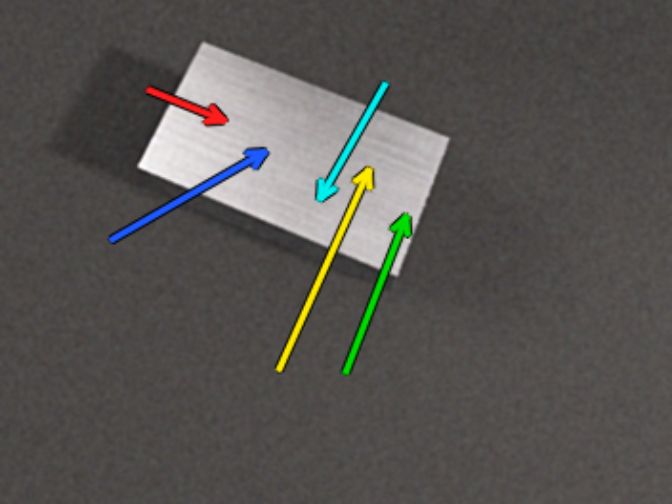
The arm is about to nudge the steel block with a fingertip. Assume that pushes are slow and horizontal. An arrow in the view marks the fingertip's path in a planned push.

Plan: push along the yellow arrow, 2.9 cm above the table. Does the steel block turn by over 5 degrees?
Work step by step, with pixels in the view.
The push goes from [279, 369] to [368, 170].
In the view, it goes mostly up.
The center of mass is at [302, 173]. Projected to the push's height, it's at [300, 168].
The push's line passes right of the center of mass.
Pushing up, right of the center of mass, turns it counterclockwise.
Answer: Yes.
